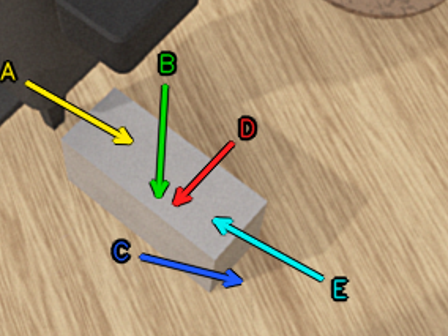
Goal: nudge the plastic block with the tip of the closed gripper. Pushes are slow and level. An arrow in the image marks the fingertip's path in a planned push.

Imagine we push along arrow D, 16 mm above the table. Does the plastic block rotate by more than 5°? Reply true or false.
true
